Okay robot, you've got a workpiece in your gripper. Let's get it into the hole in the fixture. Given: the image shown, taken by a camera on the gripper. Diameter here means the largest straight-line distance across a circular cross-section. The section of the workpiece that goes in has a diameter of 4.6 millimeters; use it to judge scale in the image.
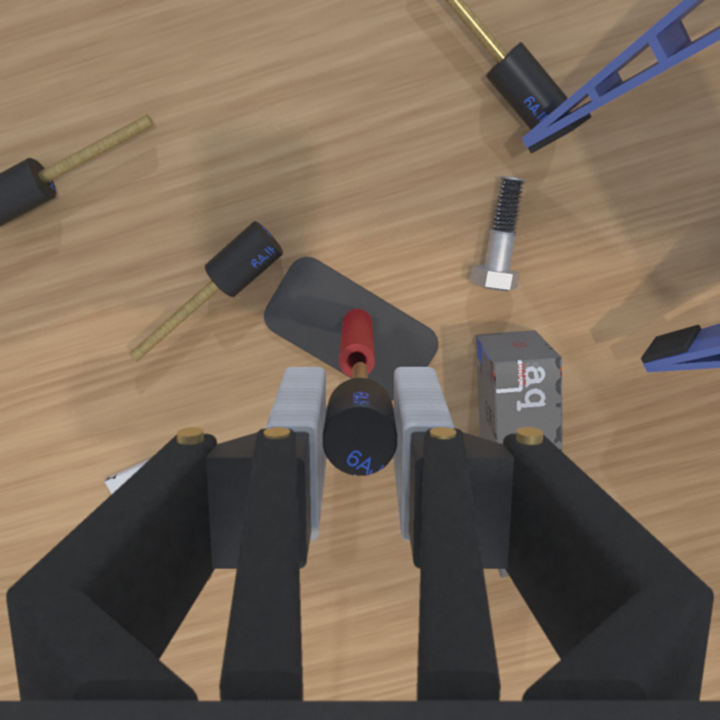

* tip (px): [360, 369]
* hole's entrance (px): [356, 361]
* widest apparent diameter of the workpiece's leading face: 15 px
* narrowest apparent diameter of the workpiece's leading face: 15 px
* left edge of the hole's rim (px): [347, 361]
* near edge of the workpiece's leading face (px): [360, 362]
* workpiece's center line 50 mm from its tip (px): [360, 414]
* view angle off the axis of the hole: 16°
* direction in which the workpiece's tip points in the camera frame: [0.00, -0.20, 0.98]
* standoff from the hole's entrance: 11.0 mm
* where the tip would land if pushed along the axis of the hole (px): [360, 360]

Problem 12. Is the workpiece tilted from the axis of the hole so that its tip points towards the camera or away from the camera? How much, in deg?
away, 4°

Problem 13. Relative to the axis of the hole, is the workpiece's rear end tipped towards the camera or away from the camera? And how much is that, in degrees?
towards, 4°

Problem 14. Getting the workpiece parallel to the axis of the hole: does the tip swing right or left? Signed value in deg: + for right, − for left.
0

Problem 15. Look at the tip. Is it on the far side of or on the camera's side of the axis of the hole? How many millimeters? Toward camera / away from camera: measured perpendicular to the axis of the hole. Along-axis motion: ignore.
camera's side, 0.4 mm

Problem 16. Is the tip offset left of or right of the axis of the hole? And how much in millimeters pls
right, 1.0 mm

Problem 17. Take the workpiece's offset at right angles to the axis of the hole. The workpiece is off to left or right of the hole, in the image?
Right

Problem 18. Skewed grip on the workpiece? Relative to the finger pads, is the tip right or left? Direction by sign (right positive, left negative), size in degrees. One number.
0
